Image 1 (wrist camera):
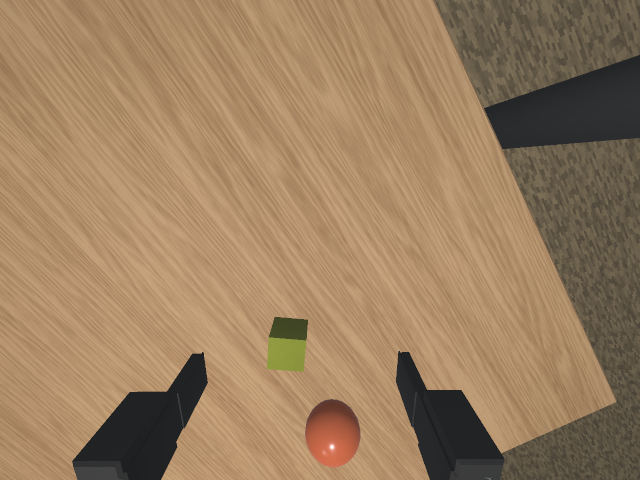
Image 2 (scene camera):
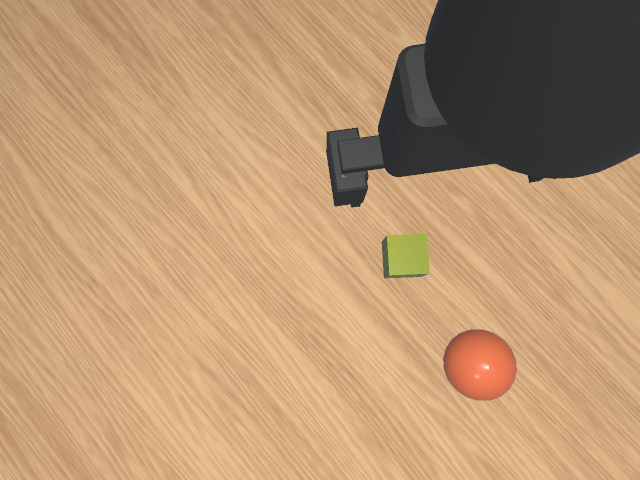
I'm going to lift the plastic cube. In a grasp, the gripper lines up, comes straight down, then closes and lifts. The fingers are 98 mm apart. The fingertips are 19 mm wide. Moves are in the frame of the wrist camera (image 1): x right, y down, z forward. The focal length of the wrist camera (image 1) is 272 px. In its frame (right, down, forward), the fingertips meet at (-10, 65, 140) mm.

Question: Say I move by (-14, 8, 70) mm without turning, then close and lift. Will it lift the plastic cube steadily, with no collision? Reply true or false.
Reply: true
